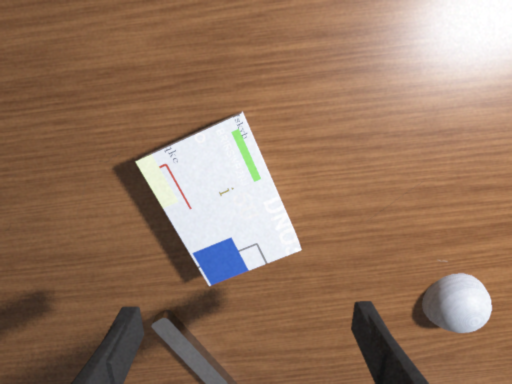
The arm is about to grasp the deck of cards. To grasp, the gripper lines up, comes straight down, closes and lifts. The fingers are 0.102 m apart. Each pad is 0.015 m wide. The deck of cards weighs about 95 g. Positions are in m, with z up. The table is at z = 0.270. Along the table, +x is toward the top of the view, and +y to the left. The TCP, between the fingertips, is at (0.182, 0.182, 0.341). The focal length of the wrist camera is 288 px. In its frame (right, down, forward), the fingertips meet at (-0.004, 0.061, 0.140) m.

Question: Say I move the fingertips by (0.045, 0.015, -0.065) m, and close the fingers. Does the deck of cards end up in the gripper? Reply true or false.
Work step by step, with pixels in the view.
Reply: Open fingertips: (144, 189) and (302, 187)
Their height above the table: 0.006 m
Way in: clear.
The fingers overlap it by 0.013 m from their tips.
Width at the pads: 0.078 m
Once gripped, the pads press on it about 20° from head-on.
Weight: about 95 g
Center of mass: (224, 203), 0.010 m horizontally from the middle of where it's gripped
The pads can hold that.
Answer: true
